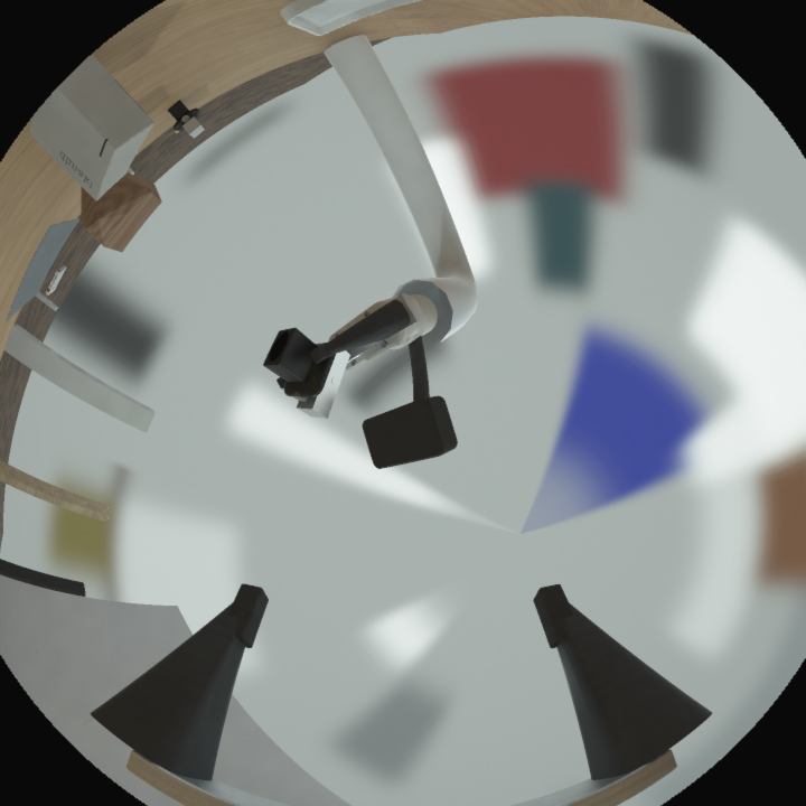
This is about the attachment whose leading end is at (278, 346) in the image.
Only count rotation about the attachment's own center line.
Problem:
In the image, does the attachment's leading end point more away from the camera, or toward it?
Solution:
toward
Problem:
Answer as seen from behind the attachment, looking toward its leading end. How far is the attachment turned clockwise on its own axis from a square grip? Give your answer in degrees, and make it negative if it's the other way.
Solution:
-15
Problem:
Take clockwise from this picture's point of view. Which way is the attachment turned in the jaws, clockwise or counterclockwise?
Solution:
clockwise
